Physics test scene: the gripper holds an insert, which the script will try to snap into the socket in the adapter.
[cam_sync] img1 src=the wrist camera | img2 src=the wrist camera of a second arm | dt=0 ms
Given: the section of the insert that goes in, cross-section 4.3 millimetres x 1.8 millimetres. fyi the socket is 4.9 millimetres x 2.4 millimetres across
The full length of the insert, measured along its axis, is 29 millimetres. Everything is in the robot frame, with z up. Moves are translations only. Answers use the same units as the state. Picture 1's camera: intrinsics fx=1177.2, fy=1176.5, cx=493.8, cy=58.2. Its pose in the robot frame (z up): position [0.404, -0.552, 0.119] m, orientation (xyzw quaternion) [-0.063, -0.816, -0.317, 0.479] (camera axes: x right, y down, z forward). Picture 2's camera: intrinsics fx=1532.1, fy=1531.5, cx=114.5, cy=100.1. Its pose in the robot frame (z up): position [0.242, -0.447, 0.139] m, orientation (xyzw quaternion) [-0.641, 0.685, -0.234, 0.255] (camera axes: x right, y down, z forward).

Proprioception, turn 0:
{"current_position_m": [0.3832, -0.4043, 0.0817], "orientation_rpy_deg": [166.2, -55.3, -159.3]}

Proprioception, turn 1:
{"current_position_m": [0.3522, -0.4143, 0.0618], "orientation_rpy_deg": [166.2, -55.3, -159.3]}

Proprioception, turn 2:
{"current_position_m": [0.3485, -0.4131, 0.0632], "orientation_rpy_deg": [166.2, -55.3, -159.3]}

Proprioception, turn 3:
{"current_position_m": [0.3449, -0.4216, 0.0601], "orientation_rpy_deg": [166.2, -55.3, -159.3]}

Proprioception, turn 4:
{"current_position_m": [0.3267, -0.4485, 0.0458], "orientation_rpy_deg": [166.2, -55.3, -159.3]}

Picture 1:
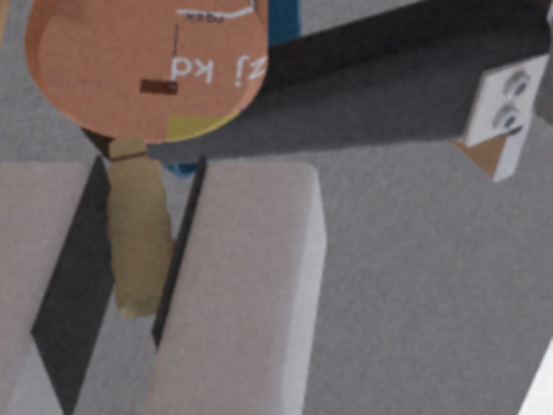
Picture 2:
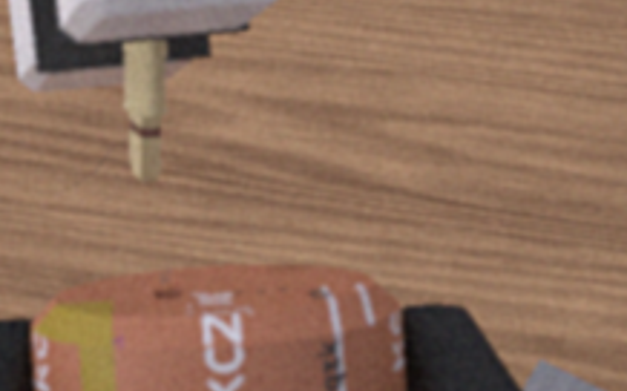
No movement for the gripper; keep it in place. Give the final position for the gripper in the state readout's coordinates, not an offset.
[0.3267, -0.4485, 0.0458]
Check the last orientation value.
[166.2, -55.3, -159.3]
